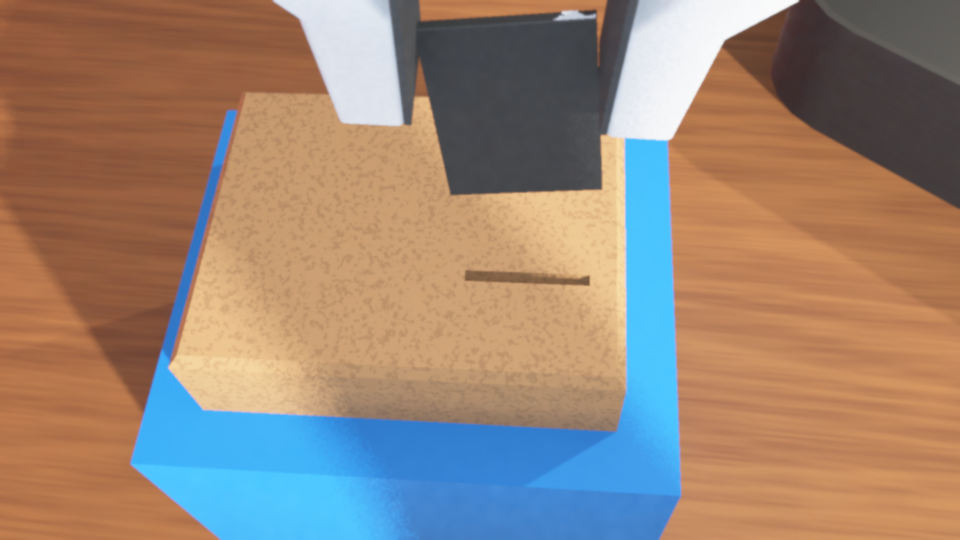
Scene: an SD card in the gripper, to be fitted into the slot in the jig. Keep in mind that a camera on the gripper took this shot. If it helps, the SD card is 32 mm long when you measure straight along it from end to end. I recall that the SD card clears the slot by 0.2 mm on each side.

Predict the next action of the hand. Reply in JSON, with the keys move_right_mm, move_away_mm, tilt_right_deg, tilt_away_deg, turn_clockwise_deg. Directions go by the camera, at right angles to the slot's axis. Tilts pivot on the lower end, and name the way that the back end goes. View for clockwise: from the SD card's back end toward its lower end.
{"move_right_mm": 0.1, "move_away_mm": 4.2, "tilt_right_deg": 5, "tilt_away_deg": -8, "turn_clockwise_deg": 1}
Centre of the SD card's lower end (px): [526, 188]
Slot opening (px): [527, 277]
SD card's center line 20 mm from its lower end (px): [513, 90]
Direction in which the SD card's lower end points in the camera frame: [0.13, 0.62, 0.77]
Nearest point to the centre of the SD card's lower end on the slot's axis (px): [526, 167]
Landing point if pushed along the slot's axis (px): [526, 296]
